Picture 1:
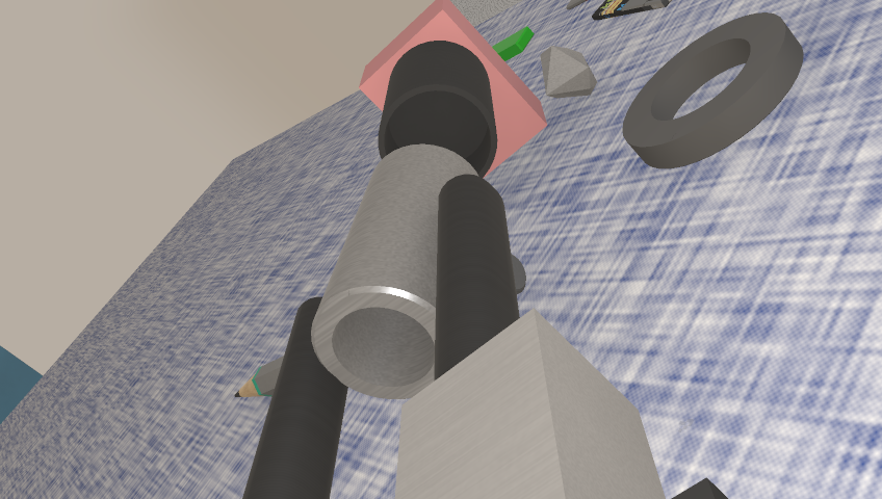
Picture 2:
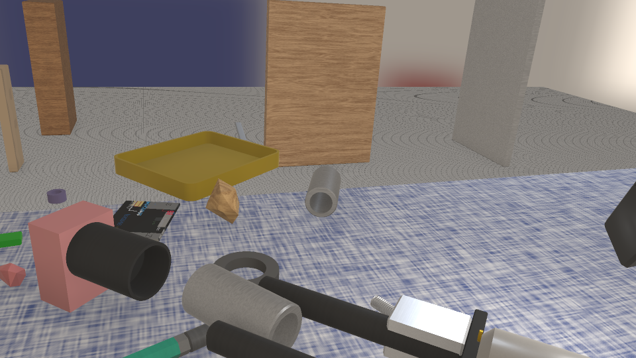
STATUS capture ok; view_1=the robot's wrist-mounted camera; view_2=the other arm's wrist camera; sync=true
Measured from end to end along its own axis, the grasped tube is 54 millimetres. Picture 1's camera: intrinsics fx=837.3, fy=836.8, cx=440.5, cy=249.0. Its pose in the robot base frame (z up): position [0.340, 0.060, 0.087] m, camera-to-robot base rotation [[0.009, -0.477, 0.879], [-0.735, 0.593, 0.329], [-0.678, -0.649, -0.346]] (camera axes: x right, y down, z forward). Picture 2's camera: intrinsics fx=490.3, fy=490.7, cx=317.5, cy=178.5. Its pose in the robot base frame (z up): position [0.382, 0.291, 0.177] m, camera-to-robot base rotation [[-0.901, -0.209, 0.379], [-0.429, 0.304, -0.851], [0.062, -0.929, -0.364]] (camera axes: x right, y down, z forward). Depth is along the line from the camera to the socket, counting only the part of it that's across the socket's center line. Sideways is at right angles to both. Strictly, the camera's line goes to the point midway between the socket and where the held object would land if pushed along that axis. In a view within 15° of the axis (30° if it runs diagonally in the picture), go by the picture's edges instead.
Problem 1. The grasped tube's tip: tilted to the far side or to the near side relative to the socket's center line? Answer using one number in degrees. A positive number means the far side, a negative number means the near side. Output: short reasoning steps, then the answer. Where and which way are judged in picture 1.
If it were straight, the grasped tube would be seen about 25° from end-on
It's seen about 33° from end-on
Its tail end leans 33 - 25 = 8° to the far side, so its tip points to the near side
=> -8

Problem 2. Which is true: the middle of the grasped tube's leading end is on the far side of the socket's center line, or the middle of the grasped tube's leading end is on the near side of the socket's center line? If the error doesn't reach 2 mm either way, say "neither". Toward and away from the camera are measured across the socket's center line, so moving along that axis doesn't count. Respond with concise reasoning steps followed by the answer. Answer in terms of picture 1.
Picture 1: tip at (426, 196), socket at (437, 142)
Picture 2: tip at (203, 289), socket at (150, 271)
Let g be the gap along the axis, d the offset away from picture 1's camera, and s the offset to the right in picture 1
s ≈ -2.1 mm
In picture 1 it looks 12.6 mm out along the axis: 0.36 g + 0.93 d + 0.01 s = 12.6
In picture 2 it looks 27.4 mm out along the axis: 0.8 g - 0.05 d + 0.6 s = 27.4
Solving: g = 35.8 mm, d = -0.3 mm
=> neither

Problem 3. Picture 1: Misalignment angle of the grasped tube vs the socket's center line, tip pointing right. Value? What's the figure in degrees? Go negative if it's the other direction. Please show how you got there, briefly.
Tip at (426, 196)
50 mm back along its center line: (387, 335)
If it were straight, that would be at (420, 312)
The difference has a component of 32.6 px left
At about 5.44 px/mm, that's 32.6 / 5.44 = 6.0 mm
Its tail end leans asin(6.0 / 50) = 7° that way, so its tip points right
=> +7
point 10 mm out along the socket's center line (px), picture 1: (437, 156)
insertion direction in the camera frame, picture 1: [0.01, -0.48, 0.88]
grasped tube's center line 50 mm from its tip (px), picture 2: (278, 329)
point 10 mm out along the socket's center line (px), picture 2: (165, 276)
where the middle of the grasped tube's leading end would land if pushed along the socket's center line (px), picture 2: (148, 269)
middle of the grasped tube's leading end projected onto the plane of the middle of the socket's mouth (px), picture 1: (429, 140)
